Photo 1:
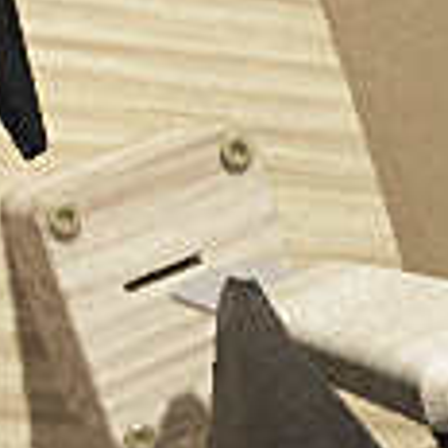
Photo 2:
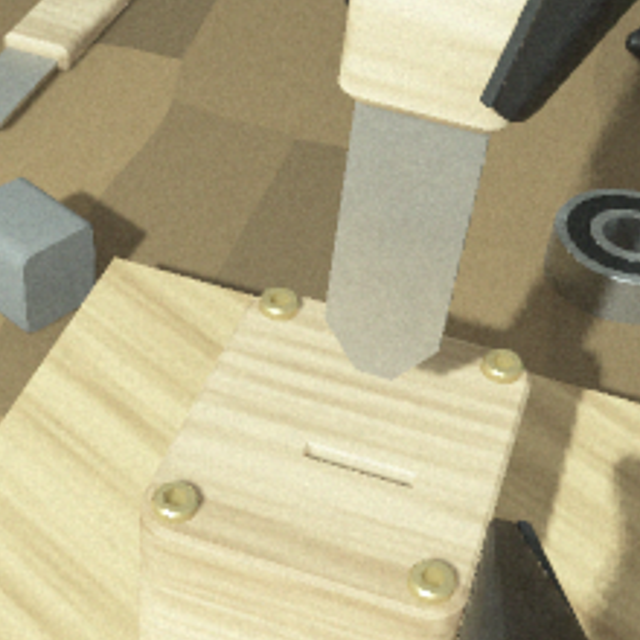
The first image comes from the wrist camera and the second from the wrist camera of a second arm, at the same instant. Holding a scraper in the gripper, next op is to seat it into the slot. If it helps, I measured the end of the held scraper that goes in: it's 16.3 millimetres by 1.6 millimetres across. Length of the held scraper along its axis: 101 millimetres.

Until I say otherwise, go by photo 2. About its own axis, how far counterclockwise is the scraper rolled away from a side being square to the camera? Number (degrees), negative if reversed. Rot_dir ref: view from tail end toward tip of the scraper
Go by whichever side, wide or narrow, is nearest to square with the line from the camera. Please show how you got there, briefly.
Across its tip, its midline runs from (356, 368) to (392, 378)
Square to the camera, that would run from (355, 370) to (392, 377)
So it's rolled about 9° clockwise
Final answer: -9
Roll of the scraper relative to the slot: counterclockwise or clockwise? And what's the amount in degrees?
1° clockwise
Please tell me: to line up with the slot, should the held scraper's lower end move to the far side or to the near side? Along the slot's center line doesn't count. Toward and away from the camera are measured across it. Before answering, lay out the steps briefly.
Photo 2: tip at (374, 373), slot at (359, 464)
Photo 1: tip at (196, 276), slot at (164, 275)
Let g be the gap along the axis, d the offset away from photo 2's camera, and s the offset to the right in photo 2
s ≈ -0.4 mm
In photo 2 it looks 13.0 mm out along the axis: 0.69 g + 0.73 d = 13.0
In photo 1 it looks -1.5 mm across the axis (down is positive): 0.7 d + 0.72 s = -1.5
Solving: g = 20.7 mm, d = -1.7 mm
Final answer: Far side
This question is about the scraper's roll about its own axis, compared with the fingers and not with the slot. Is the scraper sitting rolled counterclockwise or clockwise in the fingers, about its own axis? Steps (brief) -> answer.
Across its tip, its midline runs from (356, 368) to (392, 378)
Square in the fingers, that would run from (361, 362) to (386, 384)
So it's rolled about 32° counterclockwise
Final answer: Counterclockwise
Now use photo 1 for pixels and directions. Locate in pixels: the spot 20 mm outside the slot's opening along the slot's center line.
(197, 285)
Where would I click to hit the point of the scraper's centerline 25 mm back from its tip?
(246, 291)
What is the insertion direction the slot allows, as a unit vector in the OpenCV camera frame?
[-0.11, -0.04, 0.99]
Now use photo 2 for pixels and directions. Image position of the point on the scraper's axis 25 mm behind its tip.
(401, 231)
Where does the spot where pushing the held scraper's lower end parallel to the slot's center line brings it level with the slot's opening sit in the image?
(356, 472)
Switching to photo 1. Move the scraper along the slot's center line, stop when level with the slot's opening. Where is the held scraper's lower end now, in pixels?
(161, 266)
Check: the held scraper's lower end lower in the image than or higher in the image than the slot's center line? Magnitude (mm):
1.5 mm higher
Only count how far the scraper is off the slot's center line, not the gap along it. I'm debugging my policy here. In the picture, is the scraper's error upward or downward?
Upward
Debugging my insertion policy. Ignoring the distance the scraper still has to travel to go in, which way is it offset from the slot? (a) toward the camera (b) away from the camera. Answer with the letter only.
a
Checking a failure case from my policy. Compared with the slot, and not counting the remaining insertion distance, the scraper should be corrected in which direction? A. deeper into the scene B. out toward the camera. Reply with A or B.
A
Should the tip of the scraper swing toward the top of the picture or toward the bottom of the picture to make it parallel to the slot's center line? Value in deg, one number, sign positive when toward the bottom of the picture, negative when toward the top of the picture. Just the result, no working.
0
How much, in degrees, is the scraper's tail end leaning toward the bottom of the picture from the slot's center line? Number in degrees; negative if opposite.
0
